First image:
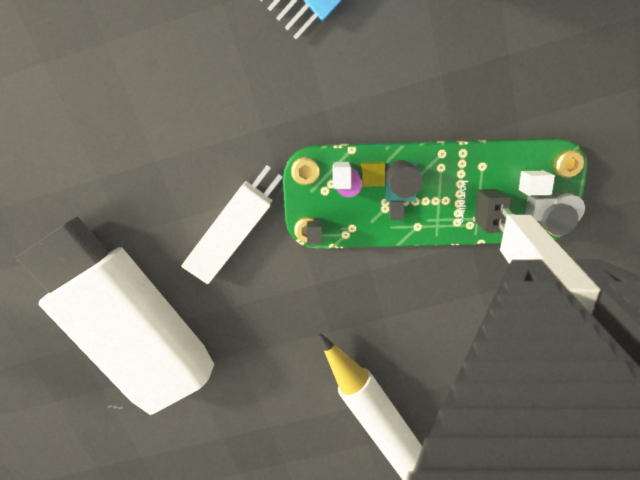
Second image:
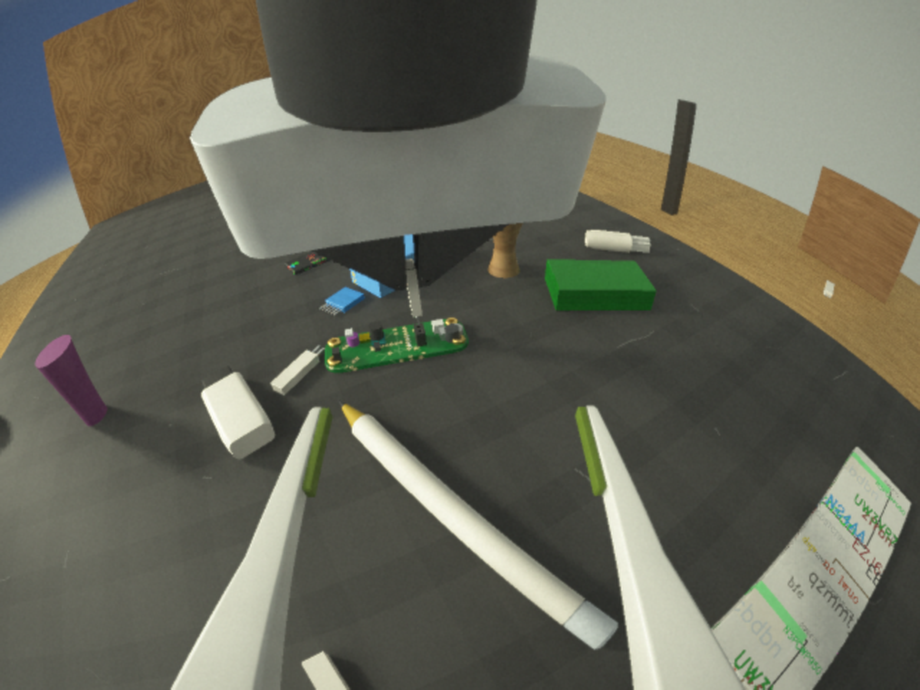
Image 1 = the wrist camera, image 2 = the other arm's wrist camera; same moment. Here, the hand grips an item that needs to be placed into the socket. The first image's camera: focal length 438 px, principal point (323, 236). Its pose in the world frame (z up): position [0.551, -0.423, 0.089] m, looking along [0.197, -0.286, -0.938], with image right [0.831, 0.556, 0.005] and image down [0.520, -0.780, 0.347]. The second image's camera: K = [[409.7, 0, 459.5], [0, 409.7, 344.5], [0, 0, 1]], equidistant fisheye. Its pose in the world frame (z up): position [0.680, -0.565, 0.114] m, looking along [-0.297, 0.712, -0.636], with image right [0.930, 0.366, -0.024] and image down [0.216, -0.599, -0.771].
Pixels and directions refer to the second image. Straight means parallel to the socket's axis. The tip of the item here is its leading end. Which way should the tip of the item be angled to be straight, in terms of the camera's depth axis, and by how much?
Toward the camera, 6.7°
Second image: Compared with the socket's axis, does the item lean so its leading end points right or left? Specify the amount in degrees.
Right, 2.2°
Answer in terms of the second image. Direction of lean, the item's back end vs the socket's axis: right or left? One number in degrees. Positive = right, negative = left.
-2.2
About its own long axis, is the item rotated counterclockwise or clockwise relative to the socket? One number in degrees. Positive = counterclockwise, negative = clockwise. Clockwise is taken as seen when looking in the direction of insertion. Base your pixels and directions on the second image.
-1.6
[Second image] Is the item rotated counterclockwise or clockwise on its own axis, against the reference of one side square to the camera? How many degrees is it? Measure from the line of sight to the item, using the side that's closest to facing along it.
Can't tell exactly from this view: somewhere between 48.0° clockwise and 12.0° counterclockwise. I'd look again from closer, or from another side.
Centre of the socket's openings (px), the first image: (497, 215)
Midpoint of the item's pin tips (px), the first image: (503, 218)
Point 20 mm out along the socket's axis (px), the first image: (538, 248)
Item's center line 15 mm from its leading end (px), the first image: (529, 251)
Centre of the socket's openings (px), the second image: (419, 328)
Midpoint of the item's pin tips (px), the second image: (418, 321)
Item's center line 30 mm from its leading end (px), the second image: (410, 271)
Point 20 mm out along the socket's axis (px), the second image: (415, 293)
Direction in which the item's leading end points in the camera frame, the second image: [0.05, 0.69, 0.72]
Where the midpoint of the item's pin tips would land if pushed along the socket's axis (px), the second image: (418, 327)
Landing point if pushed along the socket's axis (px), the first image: (497, 212)
